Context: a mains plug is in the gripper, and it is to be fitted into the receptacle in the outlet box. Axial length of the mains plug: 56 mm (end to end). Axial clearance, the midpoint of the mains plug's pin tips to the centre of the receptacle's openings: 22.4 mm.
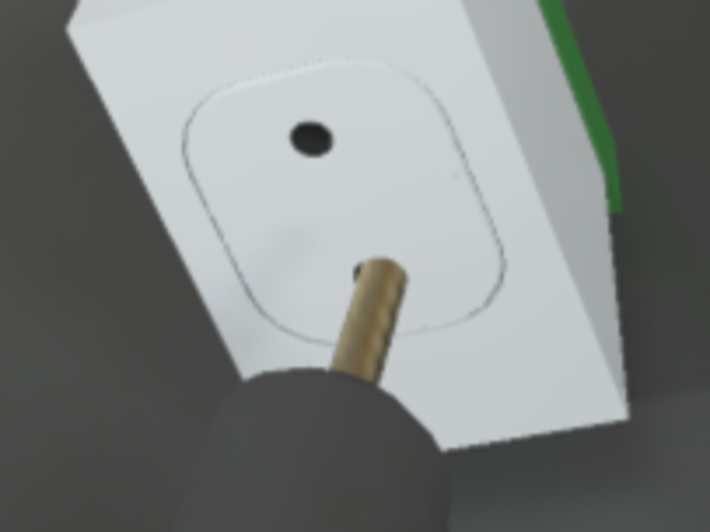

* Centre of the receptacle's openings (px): [343, 209]
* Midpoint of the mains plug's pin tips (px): [383, 348]
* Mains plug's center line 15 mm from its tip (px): [342, 491]
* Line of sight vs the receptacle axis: 41°
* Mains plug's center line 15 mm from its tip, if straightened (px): [371, 489]
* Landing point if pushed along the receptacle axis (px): [398, 183]
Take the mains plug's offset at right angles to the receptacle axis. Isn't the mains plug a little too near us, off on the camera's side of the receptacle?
Yes
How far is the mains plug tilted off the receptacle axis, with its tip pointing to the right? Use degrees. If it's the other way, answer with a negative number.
9
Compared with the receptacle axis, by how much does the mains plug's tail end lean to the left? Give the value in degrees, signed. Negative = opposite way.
9
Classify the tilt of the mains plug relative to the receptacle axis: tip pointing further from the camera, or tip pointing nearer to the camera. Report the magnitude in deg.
Nearer, 4°
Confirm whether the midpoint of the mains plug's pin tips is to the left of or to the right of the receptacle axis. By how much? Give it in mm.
Right, 5.4 mm
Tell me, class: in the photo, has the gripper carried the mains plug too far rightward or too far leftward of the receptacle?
It has carried it too far rightward.
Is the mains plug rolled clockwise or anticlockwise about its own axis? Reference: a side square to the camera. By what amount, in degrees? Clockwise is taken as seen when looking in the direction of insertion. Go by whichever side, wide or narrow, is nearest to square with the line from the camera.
Anticlockwise, 10°
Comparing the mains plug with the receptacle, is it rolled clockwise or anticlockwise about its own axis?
Clockwise
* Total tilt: 10°
